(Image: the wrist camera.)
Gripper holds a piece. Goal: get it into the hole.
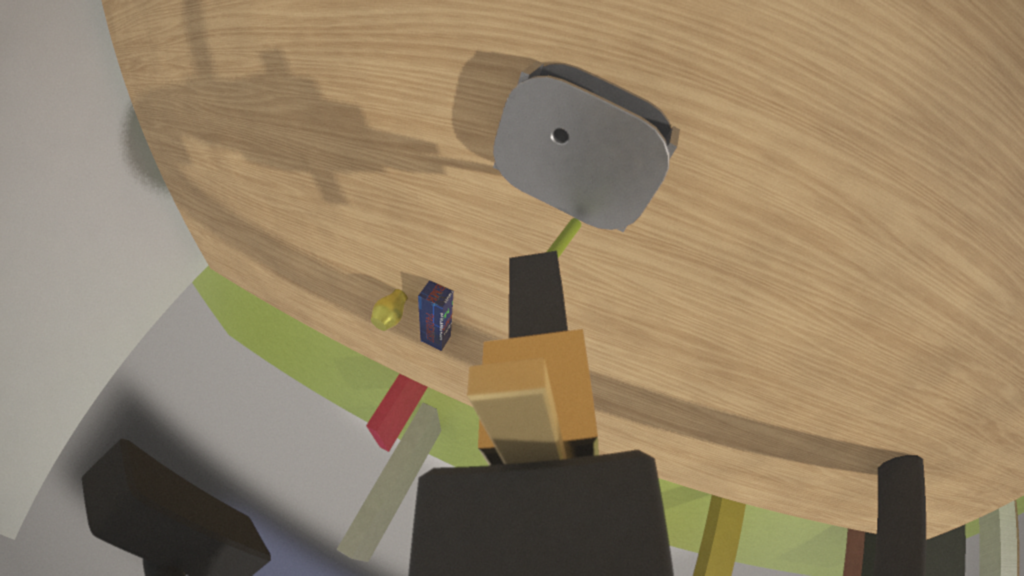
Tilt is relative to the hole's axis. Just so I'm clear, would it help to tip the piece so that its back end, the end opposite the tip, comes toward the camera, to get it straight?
Yes

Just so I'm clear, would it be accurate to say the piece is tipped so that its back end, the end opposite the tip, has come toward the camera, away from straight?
No

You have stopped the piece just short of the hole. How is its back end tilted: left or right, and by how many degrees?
Left, 7°

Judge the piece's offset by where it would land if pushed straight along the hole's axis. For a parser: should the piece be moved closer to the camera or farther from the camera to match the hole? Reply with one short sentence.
It should be moved closer to the camera.
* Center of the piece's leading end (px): (575, 223)
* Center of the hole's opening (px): (560, 136)
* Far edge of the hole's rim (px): (556, 142)
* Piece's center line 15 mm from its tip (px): (559, 245)
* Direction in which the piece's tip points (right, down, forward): [0.52, -0.67, 0.54]
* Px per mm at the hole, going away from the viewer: 2.3
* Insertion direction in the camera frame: [0.39, -0.68, 0.62]
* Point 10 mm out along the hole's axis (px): (551, 148)
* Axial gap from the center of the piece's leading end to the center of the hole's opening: 3.9 mm
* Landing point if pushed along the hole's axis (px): (578, 217)
